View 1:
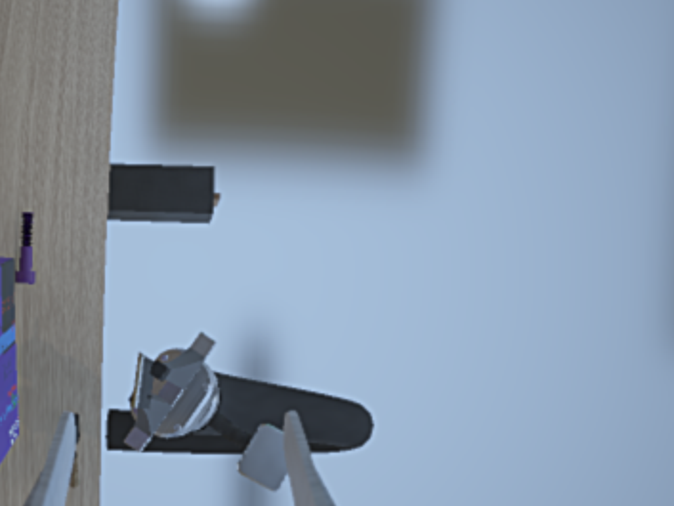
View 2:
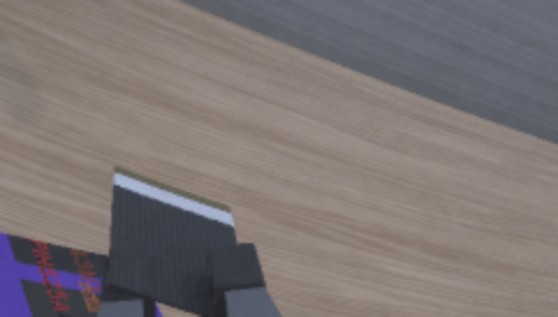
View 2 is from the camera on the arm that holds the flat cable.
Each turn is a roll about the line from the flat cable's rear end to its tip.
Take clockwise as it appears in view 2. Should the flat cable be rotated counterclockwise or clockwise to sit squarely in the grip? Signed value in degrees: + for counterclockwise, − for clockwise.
27.9

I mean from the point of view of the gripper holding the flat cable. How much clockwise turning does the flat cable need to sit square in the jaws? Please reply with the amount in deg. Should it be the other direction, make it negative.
-27.9

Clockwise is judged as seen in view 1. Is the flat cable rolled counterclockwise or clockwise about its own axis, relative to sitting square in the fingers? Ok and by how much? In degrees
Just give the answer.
27.9° counterclockwise

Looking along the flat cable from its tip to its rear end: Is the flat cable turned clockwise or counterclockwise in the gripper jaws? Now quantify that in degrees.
27.9° counterclockwise
